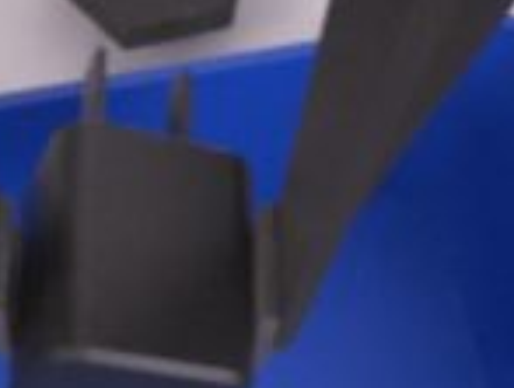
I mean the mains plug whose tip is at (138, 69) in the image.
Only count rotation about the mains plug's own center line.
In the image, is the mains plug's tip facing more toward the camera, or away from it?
Away
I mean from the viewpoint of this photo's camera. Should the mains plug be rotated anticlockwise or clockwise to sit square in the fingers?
Anticlockwise
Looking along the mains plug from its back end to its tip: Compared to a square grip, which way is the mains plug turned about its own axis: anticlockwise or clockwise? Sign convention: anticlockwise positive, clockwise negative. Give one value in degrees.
-18
